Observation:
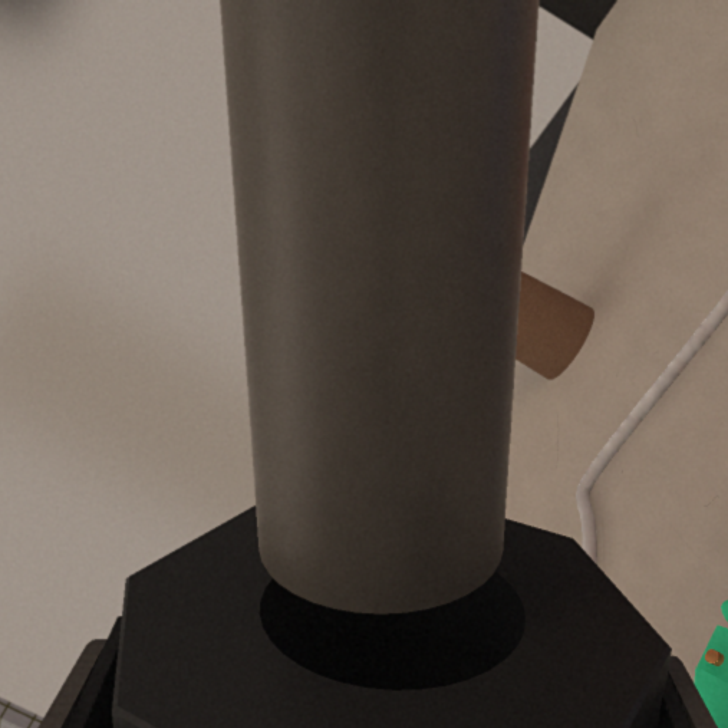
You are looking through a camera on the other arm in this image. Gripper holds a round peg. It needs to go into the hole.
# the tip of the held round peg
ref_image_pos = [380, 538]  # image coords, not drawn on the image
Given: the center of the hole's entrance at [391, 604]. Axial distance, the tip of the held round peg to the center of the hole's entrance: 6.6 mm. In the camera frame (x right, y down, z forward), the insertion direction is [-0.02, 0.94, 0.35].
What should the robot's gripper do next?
Tilt the round peg's tail end 4° away from the camera, pivoting on its leading end. Move the round peg 2 mm right and 5 mm toward the camera. Then push it straight in.
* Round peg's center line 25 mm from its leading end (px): [379, 353]
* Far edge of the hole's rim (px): [393, 540]
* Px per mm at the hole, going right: 8.0
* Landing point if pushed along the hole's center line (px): [379, 583]
